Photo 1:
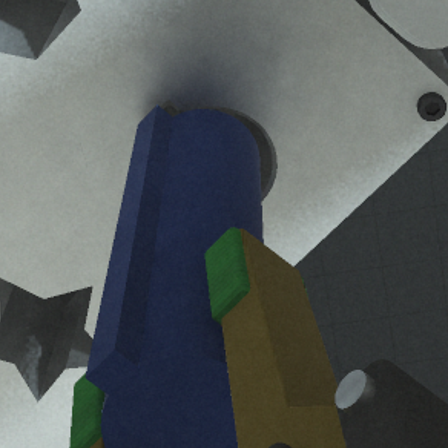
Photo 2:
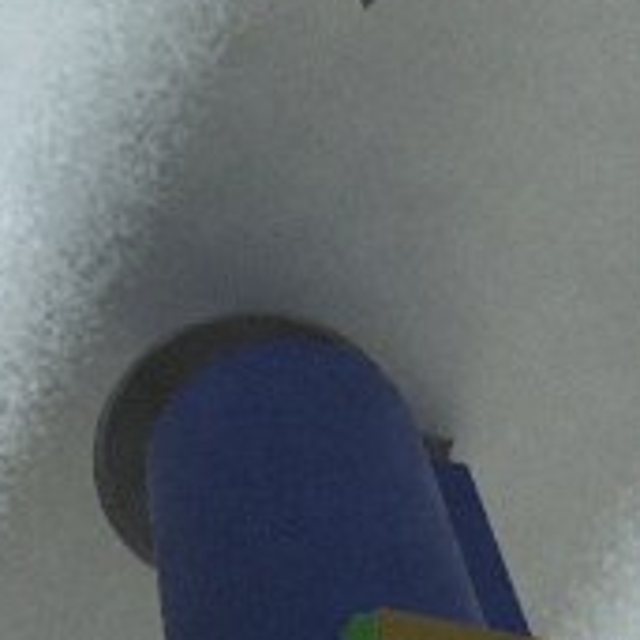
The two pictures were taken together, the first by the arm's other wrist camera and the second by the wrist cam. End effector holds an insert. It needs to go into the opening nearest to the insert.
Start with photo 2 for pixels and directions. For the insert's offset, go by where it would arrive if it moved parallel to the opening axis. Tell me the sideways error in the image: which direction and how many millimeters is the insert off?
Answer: Right, 3 mm
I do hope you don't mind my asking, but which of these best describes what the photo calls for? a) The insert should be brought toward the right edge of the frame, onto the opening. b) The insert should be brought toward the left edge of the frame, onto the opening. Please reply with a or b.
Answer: b
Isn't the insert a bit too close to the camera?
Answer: No
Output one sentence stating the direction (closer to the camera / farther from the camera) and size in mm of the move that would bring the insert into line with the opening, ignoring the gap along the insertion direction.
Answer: Move it 1 mm closer to the camera.
